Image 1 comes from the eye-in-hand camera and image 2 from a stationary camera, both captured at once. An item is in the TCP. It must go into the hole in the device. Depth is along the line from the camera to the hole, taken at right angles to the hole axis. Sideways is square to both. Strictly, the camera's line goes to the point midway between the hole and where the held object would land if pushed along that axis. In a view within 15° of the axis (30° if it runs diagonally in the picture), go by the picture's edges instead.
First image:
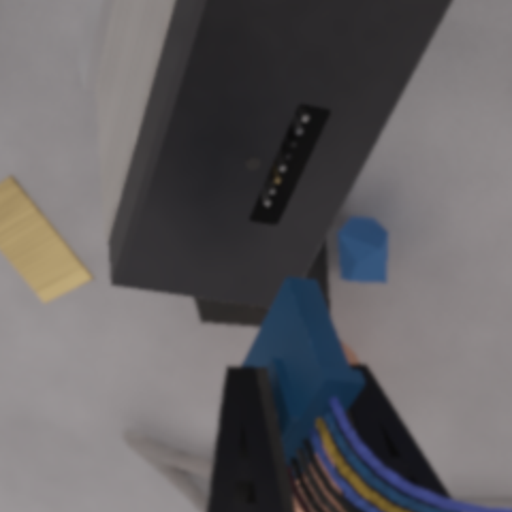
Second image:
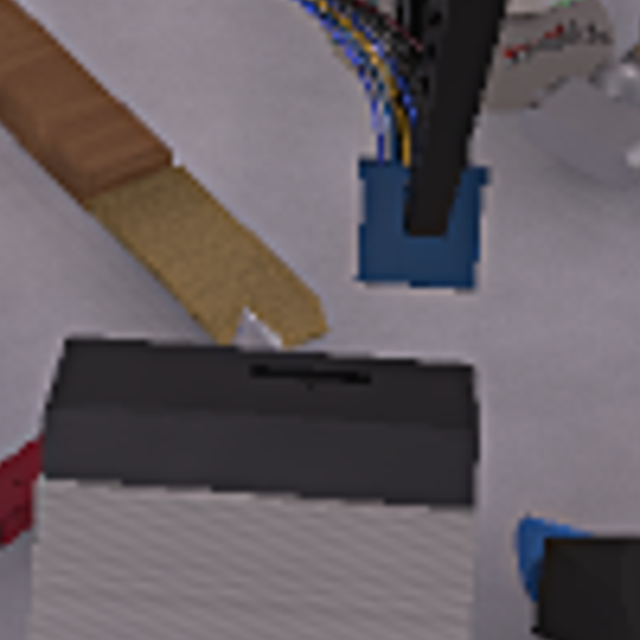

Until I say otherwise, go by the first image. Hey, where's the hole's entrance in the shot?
(287, 168)
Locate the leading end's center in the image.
(275, 327)
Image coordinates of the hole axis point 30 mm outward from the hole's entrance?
(341, 313)
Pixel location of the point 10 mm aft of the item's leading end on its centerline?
(291, 380)
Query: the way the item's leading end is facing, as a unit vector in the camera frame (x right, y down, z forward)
[-0.05, -0.73, 0.69]
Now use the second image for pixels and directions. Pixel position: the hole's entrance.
(311, 374)
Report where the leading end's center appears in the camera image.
(416, 283)
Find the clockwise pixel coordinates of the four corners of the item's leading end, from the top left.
(356, 274), (475, 283), (476, 291), (356, 283)
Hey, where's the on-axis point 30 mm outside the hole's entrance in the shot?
(322, 194)
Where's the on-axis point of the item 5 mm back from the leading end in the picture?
(418, 252)
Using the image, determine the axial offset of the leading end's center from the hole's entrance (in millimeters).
16
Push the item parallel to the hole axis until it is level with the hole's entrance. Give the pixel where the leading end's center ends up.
(409, 379)
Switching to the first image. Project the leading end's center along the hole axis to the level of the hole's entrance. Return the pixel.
(255, 255)
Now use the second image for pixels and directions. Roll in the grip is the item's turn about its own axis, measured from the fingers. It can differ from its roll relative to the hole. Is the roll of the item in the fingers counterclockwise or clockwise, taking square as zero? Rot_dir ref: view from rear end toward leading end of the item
clockwise
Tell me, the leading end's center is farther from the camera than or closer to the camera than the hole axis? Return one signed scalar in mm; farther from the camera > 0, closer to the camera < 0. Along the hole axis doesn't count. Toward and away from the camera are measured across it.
+1
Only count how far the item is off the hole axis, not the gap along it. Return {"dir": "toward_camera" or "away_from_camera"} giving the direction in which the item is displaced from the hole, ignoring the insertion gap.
{"dir": "away_from_camera"}
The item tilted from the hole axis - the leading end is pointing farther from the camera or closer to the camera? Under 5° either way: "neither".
neither
